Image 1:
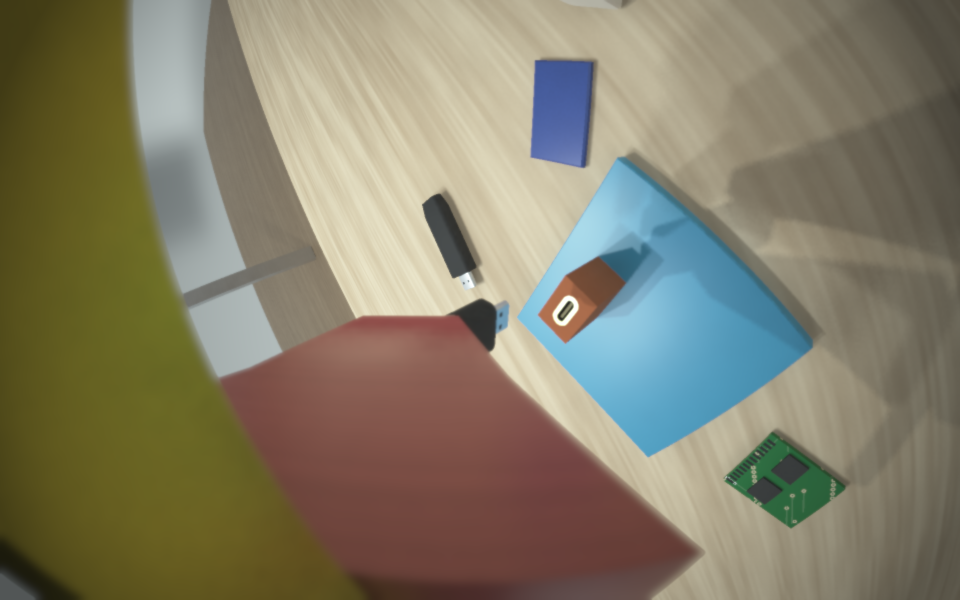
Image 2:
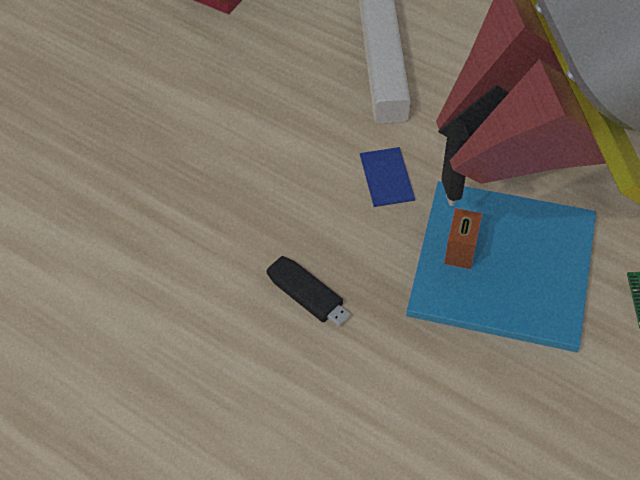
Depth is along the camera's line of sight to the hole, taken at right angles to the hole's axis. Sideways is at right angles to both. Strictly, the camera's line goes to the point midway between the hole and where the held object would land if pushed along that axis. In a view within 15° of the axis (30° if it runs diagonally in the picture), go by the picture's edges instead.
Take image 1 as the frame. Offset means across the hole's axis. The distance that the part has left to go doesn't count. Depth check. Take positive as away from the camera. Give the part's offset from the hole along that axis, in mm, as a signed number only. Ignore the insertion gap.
+2

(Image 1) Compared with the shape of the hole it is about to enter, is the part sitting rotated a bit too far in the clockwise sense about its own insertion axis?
No

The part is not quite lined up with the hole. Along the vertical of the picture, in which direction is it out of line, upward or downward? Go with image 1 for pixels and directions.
Upward

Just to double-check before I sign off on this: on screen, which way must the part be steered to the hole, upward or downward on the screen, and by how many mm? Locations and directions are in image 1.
Downward, 8 mm

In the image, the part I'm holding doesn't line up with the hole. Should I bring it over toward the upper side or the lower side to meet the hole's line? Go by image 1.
lower
